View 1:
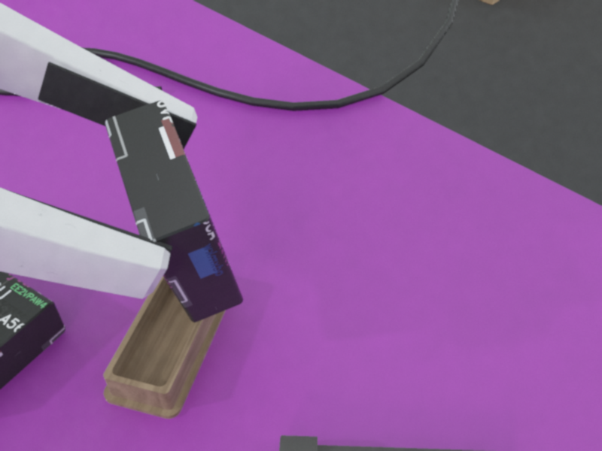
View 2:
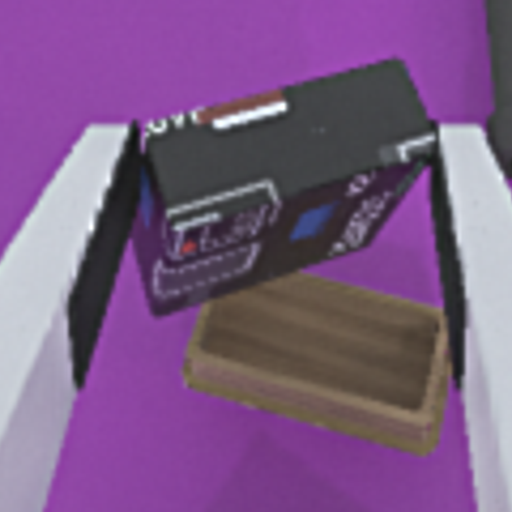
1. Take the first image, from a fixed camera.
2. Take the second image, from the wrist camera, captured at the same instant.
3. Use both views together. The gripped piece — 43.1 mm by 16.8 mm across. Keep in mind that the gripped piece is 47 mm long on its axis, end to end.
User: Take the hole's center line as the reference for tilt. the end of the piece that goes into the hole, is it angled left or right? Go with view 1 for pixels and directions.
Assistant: right
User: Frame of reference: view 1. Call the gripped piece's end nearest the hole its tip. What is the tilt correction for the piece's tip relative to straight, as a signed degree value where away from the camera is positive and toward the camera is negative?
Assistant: -11°
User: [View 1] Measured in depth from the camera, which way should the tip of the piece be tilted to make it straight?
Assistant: Toward the camera
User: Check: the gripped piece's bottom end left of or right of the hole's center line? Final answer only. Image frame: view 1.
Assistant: right
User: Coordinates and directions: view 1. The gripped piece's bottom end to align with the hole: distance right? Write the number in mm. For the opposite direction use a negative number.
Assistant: -13.5
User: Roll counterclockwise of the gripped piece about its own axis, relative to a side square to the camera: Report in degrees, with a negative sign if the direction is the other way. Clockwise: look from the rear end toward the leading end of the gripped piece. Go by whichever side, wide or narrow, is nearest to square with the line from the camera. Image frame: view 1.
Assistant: -5
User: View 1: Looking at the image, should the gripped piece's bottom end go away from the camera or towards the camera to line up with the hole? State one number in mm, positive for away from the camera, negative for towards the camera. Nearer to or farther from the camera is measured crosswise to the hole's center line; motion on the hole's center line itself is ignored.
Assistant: -8.5
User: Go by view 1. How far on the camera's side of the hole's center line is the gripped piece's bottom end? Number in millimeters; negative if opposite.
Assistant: -8.5
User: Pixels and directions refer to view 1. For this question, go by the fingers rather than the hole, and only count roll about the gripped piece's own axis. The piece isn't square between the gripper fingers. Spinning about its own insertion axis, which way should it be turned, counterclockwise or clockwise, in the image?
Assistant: clockwise
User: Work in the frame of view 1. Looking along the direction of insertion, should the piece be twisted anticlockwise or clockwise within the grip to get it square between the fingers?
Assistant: clockwise
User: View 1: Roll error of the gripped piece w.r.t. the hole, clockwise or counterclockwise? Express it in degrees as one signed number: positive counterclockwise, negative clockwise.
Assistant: 37
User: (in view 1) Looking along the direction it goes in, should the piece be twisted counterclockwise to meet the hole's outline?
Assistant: No.
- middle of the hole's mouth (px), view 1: (166, 322)
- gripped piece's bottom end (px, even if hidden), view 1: (197, 256)
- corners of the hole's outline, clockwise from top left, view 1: (169, 267), (216, 278), (164, 388), (109, 373)
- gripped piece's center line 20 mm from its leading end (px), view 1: (181, 223)
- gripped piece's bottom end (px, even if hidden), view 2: (253, 237)
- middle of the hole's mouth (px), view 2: (319, 333)
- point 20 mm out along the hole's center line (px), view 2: (316, 292)
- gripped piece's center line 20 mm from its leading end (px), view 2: (269, 199)
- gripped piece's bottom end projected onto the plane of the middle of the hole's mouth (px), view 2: (260, 279)
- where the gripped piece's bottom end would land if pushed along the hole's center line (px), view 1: (203, 294)
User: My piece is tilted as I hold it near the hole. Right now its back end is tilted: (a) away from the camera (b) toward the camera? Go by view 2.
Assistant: b
